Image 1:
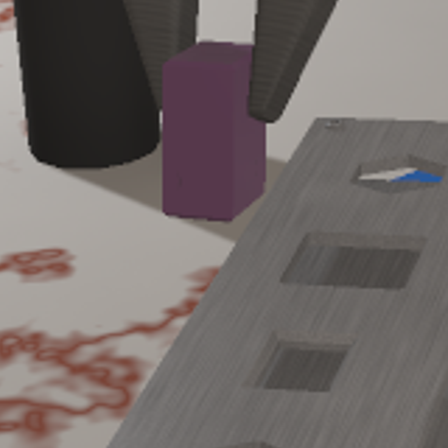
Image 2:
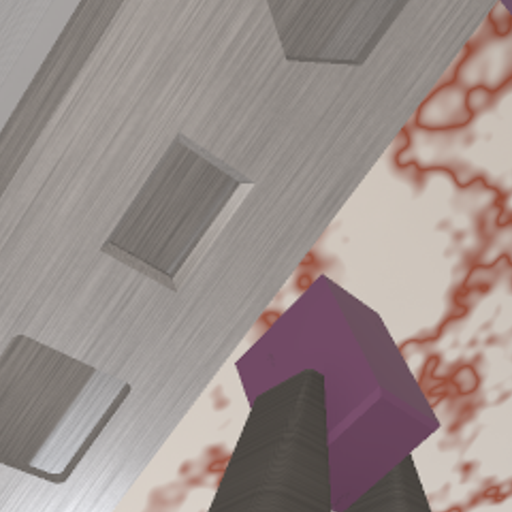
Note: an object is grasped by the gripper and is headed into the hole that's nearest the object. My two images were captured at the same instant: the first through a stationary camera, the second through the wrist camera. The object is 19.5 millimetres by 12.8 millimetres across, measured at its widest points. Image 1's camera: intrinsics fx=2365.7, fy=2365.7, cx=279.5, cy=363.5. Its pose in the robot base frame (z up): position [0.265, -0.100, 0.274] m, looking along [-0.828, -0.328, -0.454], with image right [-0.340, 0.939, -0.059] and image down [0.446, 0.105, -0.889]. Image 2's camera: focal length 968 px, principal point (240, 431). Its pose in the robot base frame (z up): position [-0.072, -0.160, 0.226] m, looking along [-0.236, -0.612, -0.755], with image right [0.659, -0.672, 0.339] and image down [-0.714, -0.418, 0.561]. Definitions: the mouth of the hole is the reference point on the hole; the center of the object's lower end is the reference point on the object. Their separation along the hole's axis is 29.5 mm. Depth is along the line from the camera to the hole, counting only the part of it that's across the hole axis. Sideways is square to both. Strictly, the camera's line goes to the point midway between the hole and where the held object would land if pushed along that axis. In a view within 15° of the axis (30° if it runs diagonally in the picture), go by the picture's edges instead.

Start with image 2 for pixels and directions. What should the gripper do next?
Swing the object's back end 9° right, pivoting on its leading end. Shift the object 4.5 mm left and 13.5 mm toward the camera. Then push it straight in.
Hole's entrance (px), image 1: (301, 360)
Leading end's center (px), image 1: (214, 207)
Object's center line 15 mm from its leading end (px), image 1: (215, 124)
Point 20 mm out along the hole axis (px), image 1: (295, 259)
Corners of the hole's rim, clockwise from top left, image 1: (279, 333), (350, 337), (325, 388), (251, 383)
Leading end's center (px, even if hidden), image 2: (305, 335)
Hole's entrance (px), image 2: (178, 216)
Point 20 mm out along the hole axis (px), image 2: (216, 268)
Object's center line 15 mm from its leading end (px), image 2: (333, 397)
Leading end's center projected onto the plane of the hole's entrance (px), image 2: (240, 254)
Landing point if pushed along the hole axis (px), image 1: (226, 355)
